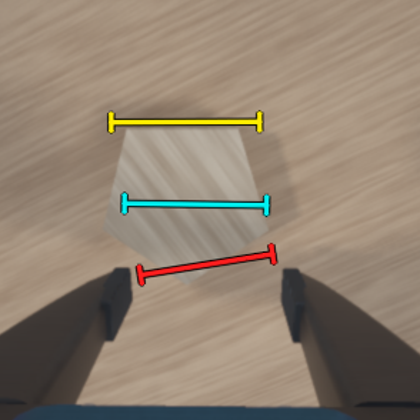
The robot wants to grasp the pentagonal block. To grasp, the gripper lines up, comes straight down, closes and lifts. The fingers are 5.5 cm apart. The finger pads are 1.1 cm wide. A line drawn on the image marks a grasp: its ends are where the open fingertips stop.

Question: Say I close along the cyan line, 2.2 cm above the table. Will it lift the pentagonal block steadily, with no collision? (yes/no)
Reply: no
